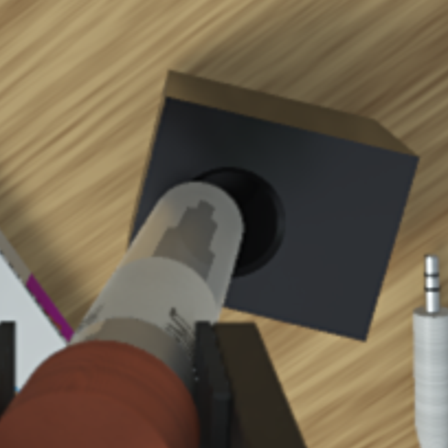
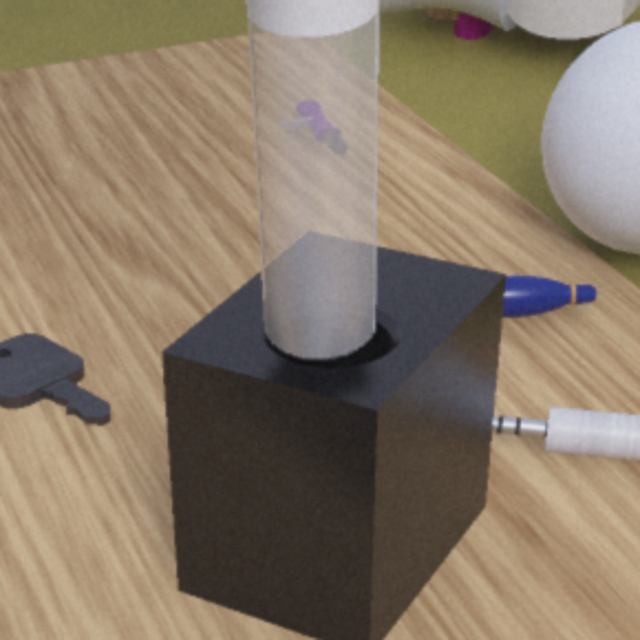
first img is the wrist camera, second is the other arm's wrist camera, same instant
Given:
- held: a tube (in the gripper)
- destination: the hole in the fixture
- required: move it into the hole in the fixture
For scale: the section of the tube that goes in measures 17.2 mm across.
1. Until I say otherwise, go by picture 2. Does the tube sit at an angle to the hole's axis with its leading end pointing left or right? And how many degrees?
Right, 1°
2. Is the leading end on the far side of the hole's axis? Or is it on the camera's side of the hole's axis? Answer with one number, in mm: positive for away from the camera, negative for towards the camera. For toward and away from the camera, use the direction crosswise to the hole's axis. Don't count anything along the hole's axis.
-5.7
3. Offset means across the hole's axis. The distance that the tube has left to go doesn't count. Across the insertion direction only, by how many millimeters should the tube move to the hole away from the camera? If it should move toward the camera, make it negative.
+5.7 mm
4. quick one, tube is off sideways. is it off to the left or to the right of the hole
to the left
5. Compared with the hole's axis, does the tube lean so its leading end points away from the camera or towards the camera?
Away
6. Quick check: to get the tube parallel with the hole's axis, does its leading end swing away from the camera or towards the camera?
Towards
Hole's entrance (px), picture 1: [228, 223]
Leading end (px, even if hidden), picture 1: [197, 225]
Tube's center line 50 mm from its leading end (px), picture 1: [159, 311]
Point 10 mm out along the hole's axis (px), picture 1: [230, 236]
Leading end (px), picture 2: [320, 329]
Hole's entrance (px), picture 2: [331, 333]
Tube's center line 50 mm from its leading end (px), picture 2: [313, 18]
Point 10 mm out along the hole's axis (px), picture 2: [332, 276]
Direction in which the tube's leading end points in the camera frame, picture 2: [0.07, 0.71, 0.70]
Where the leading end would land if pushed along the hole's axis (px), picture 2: [319, 351]
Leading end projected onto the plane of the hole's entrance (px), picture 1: [197, 220]
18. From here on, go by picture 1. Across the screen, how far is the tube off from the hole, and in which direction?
6.0 mm to the left
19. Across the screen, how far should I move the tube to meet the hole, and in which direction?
6.0 mm to the right
